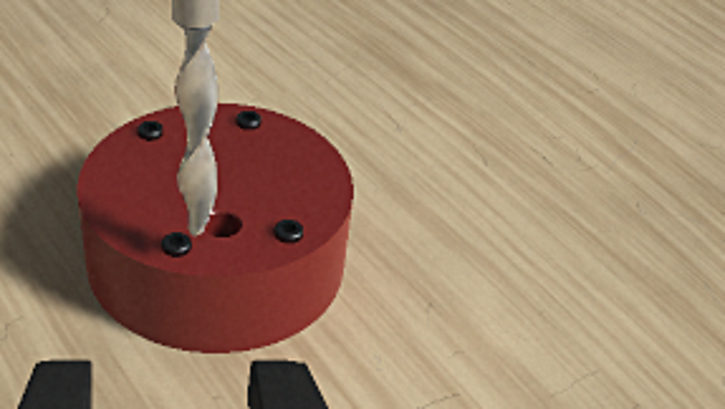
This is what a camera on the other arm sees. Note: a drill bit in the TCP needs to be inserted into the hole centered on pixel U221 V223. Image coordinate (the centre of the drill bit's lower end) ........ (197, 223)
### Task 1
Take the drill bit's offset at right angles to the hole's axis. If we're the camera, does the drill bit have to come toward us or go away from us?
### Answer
away from us

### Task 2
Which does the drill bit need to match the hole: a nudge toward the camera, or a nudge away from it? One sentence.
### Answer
It needs a nudge away from the camera.

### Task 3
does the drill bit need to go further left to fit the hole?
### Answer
no

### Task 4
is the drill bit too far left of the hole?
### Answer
yes

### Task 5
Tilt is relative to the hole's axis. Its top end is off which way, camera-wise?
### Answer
Away from the camera.

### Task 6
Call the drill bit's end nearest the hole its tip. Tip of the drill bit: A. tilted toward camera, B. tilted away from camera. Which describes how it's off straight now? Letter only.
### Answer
A
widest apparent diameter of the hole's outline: 38 px
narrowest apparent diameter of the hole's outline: 25 px
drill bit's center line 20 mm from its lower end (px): (196, 141)
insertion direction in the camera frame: [0.04, 0.67, 0.74]
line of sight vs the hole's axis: 49°
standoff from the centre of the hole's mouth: 11.2 mm
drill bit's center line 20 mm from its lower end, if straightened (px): (196, 144)
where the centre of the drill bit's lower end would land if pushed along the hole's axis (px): (198, 263)
